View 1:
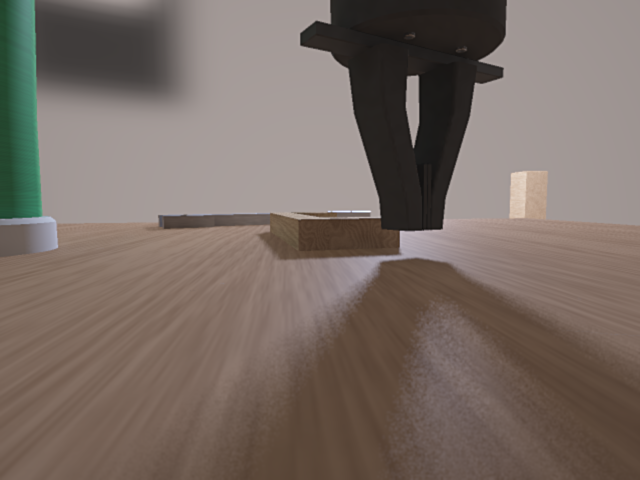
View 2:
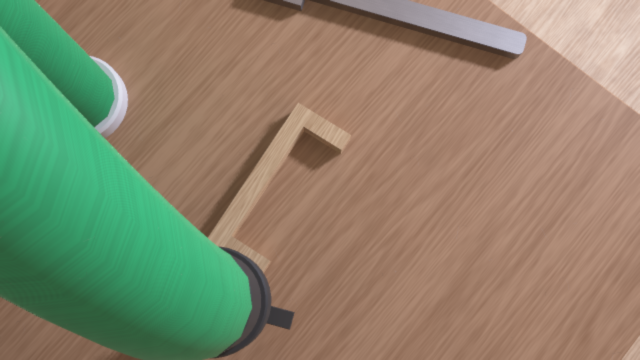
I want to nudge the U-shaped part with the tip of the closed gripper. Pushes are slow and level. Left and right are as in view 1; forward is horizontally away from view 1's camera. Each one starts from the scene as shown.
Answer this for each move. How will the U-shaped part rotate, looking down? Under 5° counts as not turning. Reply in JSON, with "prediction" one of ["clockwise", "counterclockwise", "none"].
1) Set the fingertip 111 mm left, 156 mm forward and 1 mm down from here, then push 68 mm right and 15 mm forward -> {"prediction": "clockwise"}
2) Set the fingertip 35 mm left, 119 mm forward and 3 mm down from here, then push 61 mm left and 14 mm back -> {"prediction": "counterclockwise"}
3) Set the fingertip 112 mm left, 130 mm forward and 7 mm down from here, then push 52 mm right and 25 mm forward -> {"prediction": "clockwise"}
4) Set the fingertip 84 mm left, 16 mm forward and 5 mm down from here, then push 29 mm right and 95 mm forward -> {"prediction": "counterclockwise"}
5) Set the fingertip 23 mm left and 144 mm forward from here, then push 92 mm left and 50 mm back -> {"prediction": "counterclockwise"}
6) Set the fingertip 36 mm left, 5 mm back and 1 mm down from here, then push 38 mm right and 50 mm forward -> {"prediction": "counterclockwise"}
